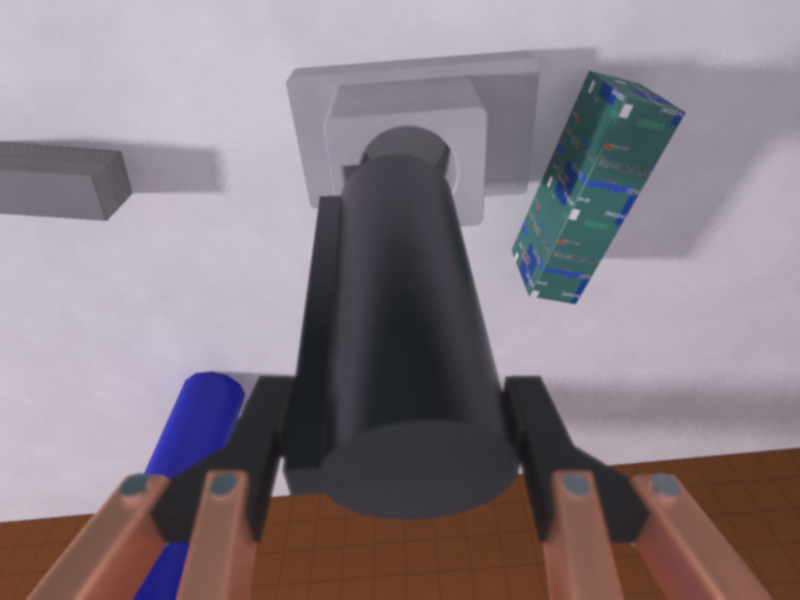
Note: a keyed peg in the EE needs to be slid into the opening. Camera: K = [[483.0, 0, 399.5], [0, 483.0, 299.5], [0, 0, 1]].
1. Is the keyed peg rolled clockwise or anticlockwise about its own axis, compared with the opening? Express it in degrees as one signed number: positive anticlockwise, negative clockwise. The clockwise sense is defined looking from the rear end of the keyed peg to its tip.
-4

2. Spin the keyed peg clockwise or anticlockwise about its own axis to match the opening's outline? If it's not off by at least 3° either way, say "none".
anticlockwise

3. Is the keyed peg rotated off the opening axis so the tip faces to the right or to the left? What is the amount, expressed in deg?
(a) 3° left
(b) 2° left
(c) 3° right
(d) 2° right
b

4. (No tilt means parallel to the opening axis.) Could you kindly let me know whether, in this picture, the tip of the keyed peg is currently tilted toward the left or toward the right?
The tip is tilted toward the left.

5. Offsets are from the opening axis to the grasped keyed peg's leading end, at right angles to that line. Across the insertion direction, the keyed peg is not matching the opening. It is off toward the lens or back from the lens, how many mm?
Toward the lens, 7.0 mm.

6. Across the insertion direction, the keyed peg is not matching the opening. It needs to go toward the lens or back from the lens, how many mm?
Back from the lens, 7.0 mm.

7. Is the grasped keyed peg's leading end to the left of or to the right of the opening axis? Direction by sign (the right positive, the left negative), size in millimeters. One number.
-5.3

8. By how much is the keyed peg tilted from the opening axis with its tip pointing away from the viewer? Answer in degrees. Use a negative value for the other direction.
-5

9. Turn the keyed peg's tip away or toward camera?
away
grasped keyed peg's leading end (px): (396, 207)
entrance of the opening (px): (408, 176)
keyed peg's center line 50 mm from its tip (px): (404, 304)
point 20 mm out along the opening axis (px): (410, 197)
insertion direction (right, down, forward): [-0.02, -0.61, 0.79]
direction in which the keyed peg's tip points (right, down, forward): [-0.05, -0.68, 0.73]
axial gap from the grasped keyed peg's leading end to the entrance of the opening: 41.7 mm
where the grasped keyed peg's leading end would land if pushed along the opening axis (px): (395, 161)
